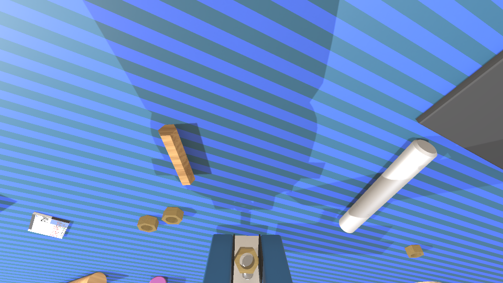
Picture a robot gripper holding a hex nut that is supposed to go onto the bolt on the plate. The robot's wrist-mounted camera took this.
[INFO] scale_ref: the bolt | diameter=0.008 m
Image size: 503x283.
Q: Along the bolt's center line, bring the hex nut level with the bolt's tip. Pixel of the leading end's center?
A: [245, 261]
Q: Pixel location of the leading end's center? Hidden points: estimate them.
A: [245, 258]
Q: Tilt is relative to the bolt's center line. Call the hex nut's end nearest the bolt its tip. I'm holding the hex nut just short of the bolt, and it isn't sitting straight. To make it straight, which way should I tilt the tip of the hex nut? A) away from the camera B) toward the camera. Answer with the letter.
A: B
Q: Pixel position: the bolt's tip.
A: [248, 261]
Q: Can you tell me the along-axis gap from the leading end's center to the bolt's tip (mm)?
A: 4.9 mm
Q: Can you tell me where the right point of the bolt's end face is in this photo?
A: [254, 262]
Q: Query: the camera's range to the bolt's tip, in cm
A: 16.6 cm
